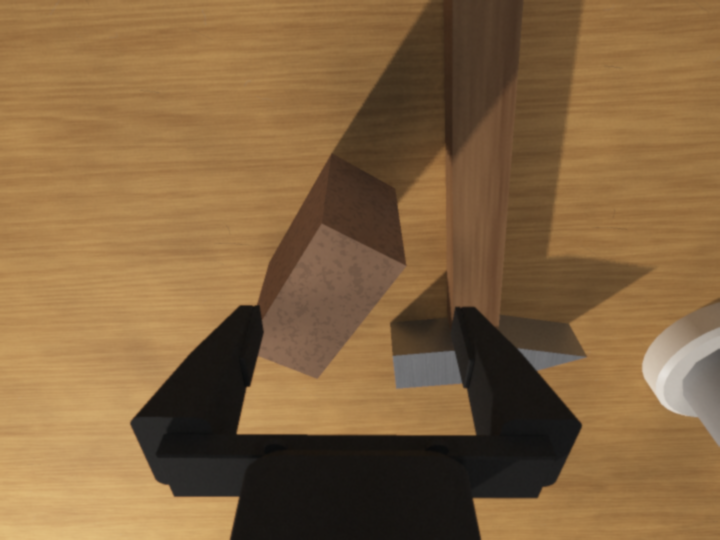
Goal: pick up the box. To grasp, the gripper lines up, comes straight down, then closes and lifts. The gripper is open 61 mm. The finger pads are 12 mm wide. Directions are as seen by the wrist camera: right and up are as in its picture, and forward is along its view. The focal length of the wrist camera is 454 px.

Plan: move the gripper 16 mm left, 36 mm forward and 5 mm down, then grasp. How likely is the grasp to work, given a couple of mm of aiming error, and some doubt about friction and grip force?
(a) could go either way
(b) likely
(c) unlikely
c

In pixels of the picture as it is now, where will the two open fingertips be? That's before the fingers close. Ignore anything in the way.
(240, 321) and (393, 322)

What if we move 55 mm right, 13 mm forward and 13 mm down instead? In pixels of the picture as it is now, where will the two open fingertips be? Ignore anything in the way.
(428, 352) and (602, 353)

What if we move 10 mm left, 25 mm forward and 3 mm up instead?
(249, 302) and (412, 303)
